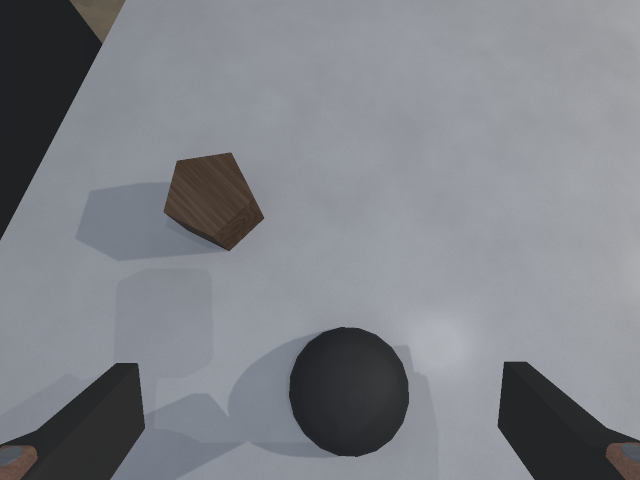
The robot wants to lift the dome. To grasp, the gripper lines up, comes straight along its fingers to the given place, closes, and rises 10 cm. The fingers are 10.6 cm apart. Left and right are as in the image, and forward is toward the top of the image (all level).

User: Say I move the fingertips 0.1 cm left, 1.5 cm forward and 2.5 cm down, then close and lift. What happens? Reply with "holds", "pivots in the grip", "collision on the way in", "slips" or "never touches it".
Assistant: never touches it

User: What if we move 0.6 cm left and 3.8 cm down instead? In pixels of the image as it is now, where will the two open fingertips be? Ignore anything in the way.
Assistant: (171, 380) and (439, 378)
